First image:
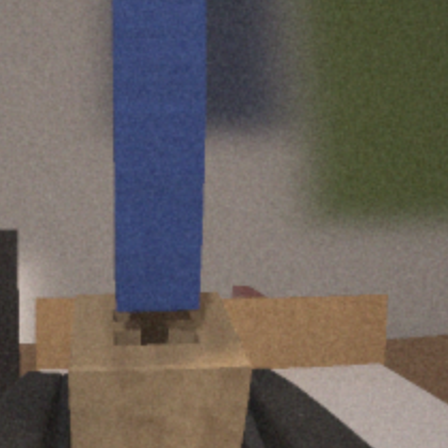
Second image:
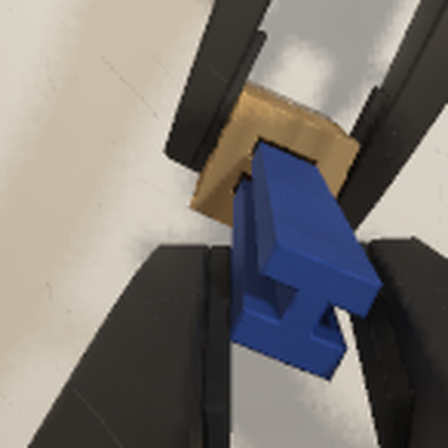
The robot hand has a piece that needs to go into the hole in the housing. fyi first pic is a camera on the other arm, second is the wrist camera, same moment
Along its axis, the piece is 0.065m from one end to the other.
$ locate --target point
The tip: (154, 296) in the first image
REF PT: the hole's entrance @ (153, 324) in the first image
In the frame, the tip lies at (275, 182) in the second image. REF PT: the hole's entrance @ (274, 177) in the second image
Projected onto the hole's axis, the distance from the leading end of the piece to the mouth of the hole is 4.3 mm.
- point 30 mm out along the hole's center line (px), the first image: (157, 101)
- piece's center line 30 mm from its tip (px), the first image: (156, 66)
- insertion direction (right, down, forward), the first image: [0.01, 0.96, 0.27]
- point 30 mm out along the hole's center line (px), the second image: (283, 215)
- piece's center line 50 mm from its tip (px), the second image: (294, 268)
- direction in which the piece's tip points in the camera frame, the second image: [0.04, 0.00, 1.00]
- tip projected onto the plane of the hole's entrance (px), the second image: (274, 178)
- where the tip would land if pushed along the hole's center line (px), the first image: (153, 324)
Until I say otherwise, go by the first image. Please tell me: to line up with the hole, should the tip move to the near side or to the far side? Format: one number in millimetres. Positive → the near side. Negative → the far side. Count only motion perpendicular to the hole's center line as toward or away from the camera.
+0.1
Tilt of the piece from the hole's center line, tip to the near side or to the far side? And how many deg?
0°
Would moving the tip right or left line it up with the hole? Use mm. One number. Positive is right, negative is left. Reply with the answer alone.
0.0
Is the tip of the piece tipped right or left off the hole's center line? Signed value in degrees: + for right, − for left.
0
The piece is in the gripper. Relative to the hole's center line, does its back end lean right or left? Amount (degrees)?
0°
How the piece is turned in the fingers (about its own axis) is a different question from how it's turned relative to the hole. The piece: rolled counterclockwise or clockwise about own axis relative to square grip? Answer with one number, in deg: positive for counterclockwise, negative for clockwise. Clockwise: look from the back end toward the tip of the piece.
-26
